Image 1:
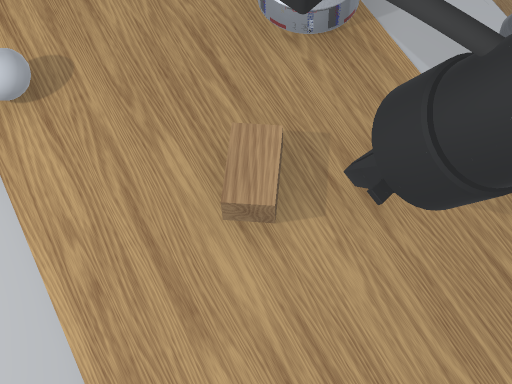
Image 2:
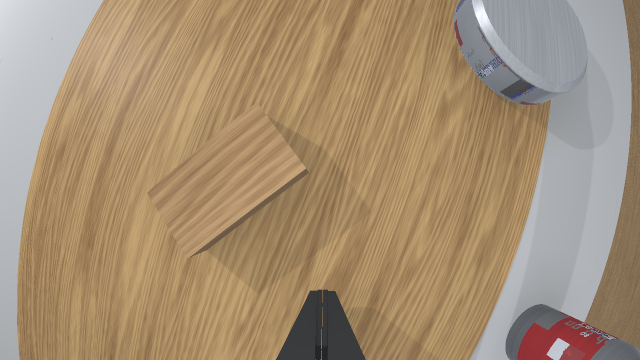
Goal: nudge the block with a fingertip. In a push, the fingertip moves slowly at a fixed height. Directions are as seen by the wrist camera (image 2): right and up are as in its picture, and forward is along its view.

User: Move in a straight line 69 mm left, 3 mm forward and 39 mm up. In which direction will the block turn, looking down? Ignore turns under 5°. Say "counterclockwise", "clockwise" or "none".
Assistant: clockwise

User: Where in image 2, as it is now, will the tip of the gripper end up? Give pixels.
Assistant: (182, 214)

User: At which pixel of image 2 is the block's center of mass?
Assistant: (227, 182)

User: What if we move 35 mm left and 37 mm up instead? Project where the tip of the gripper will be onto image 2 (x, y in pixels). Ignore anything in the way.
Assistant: (245, 220)
